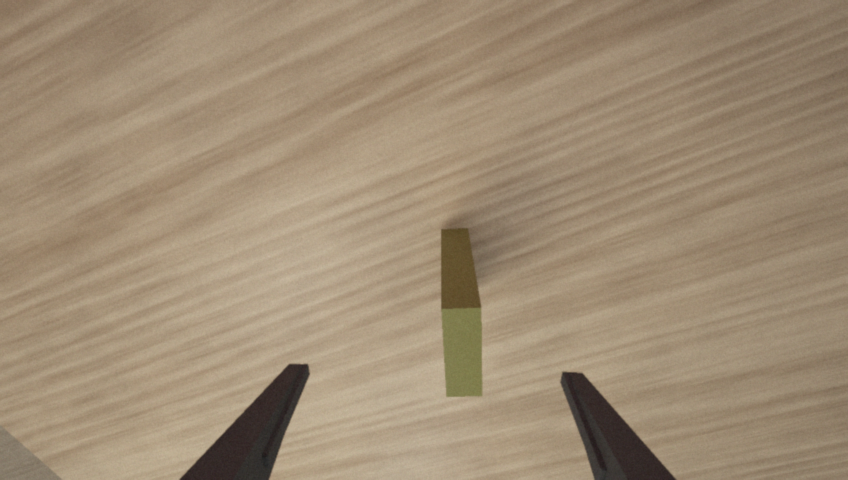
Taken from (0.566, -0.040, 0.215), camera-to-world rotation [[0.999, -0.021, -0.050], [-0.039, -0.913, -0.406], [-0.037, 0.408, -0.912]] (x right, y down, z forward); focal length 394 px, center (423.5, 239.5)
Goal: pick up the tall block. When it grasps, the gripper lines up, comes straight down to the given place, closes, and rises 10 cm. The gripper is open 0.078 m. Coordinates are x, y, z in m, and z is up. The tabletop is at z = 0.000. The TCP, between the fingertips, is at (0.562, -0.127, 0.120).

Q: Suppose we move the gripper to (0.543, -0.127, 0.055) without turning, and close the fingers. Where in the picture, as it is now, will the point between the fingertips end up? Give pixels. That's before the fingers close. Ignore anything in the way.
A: (393, 272)

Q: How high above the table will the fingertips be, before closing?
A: 0.055 m

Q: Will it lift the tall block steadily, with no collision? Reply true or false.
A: false

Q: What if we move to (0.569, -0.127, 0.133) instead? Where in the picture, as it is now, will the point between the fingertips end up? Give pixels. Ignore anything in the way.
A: (456, 405)

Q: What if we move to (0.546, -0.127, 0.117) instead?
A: (384, 366)
